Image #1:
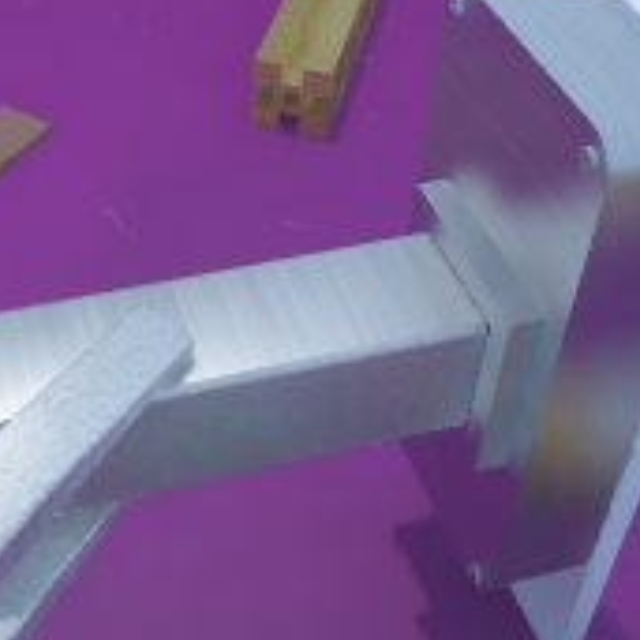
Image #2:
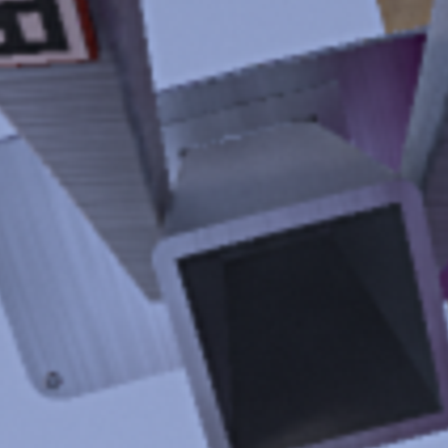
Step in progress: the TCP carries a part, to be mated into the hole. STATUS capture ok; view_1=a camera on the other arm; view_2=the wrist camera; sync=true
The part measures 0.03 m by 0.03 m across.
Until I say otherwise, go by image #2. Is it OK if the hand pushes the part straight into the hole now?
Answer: Yes. It's lined up and straight, so slide it straight in.
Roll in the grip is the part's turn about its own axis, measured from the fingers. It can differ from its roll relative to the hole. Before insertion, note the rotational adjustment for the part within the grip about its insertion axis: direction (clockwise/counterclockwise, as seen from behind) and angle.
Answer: Clockwise, 14°
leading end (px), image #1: (444, 327)
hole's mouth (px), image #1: (445, 327)
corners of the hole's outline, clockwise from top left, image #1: (425, 226), (490, 326), (465, 429), (407, 328)
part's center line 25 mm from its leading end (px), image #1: (332, 350)
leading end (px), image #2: (265, 199)
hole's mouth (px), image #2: (264, 199)
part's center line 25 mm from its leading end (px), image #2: (271, 217)
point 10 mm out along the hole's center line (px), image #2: (267, 206)
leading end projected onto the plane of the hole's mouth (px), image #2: (265, 199)
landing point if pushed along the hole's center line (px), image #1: (445, 327)
